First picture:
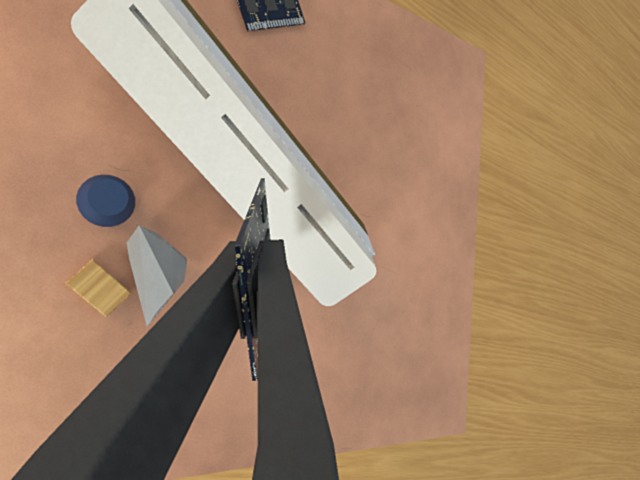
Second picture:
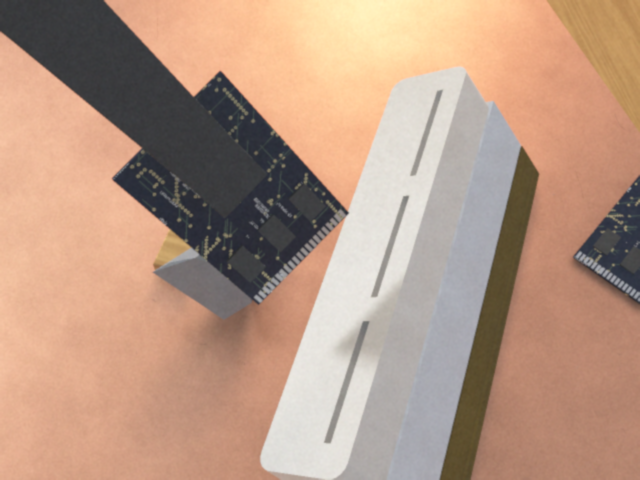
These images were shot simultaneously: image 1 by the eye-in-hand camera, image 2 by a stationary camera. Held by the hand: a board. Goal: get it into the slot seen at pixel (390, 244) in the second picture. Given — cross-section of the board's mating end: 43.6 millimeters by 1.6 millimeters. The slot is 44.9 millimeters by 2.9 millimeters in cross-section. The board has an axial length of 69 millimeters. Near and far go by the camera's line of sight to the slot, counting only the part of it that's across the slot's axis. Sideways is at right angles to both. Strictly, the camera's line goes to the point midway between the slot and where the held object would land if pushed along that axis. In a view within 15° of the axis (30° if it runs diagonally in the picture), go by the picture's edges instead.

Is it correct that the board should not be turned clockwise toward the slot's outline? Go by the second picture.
Yes
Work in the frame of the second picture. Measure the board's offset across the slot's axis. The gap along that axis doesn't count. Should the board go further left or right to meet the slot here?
right
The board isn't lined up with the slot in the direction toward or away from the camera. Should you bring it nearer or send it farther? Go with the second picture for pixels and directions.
Farther
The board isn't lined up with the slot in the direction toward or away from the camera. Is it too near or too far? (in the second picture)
Too near
